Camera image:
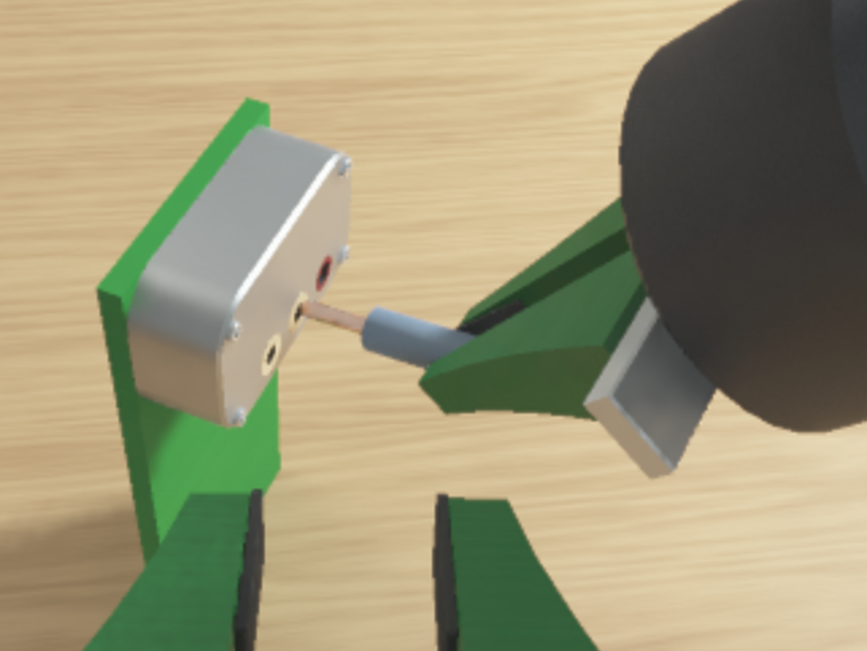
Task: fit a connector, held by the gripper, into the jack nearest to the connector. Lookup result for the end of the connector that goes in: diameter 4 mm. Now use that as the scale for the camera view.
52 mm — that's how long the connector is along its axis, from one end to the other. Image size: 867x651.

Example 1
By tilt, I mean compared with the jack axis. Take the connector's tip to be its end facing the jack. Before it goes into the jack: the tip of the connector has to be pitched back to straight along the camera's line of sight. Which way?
Toward the lens
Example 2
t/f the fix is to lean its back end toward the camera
false
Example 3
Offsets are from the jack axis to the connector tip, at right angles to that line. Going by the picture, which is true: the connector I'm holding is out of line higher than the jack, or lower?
higher
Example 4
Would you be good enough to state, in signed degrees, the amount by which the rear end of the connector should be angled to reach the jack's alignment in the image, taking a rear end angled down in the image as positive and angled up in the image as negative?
+2°
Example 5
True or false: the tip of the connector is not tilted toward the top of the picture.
True
